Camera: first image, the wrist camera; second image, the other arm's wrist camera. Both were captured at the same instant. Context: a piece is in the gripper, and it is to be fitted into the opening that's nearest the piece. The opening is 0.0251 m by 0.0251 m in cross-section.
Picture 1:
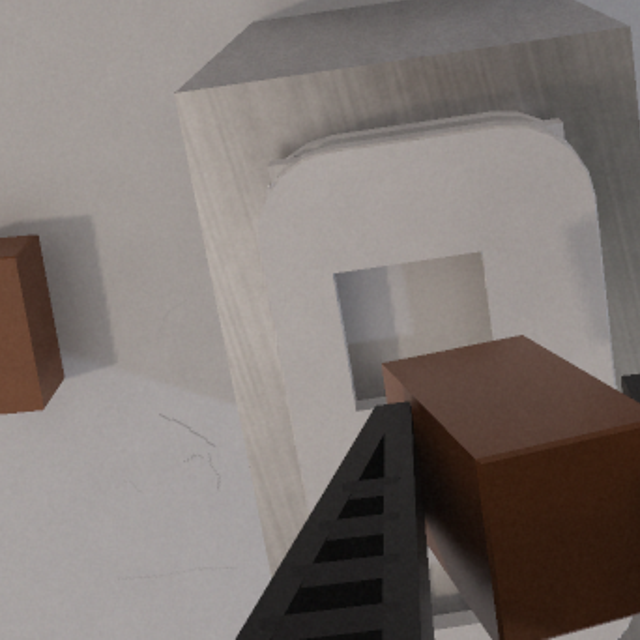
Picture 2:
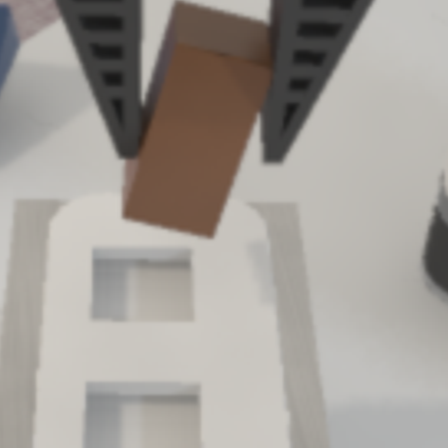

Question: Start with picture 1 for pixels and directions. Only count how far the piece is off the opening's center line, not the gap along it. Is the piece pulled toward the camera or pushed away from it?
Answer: pushed
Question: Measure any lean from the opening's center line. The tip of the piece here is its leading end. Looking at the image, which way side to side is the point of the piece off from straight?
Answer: Left
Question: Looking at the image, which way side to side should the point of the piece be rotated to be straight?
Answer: Right
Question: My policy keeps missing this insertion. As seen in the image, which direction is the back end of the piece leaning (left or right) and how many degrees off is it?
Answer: Right, 14 degrees
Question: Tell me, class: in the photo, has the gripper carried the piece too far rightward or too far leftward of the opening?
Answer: It has carried it too far rightward.
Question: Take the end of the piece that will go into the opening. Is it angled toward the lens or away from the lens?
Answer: Away from the lens
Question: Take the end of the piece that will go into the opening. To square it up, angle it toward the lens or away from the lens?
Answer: Toward the lens
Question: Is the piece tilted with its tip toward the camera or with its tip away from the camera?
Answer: It's tilted 8° with its tip away from the camera.
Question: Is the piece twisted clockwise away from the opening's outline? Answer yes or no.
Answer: Yes
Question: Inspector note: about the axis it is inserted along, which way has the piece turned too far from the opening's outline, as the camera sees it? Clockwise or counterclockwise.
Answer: clockwise
